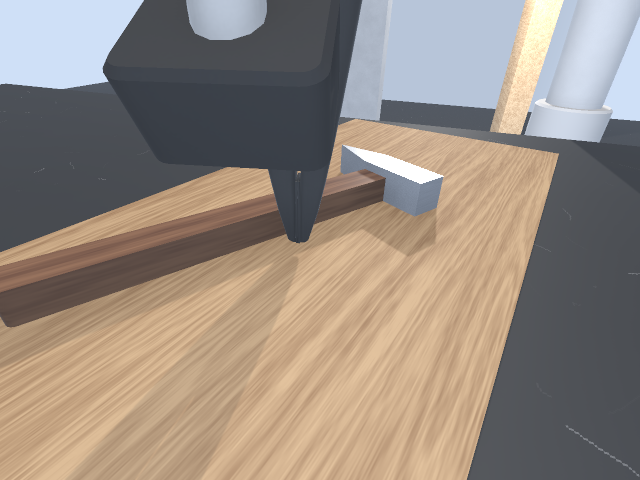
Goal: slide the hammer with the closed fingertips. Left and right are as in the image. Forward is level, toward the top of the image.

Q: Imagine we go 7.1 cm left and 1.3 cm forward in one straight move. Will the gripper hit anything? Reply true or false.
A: true
